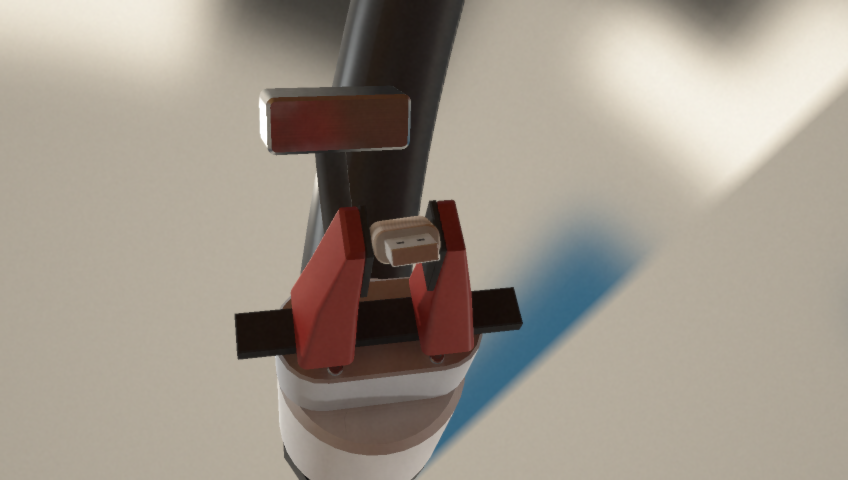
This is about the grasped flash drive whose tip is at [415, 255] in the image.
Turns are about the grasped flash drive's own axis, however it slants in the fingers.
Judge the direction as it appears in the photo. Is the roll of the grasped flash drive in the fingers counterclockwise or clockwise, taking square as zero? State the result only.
Counterclockwise
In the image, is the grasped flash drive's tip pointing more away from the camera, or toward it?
Toward
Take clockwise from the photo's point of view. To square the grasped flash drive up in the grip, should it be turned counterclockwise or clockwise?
Clockwise
